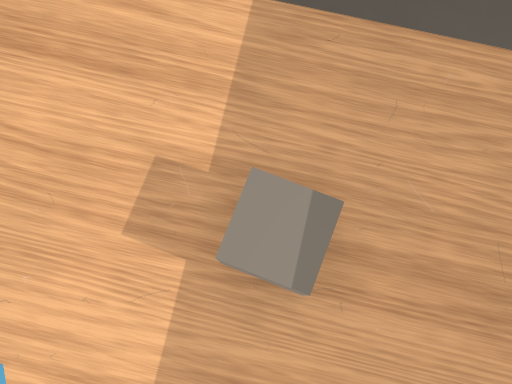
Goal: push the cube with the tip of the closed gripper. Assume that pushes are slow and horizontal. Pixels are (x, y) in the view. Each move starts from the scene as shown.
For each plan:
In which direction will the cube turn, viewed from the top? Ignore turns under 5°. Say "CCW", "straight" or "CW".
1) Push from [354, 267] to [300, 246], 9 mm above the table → straight
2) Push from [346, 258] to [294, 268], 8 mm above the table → CW
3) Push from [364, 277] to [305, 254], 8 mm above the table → straight
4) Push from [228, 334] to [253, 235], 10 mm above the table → CW
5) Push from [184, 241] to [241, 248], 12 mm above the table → CCW
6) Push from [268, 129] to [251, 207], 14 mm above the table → CCW
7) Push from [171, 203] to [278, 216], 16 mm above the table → CW
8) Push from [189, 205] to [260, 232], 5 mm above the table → straight
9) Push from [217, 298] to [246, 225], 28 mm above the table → CW
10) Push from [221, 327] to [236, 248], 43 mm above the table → CW
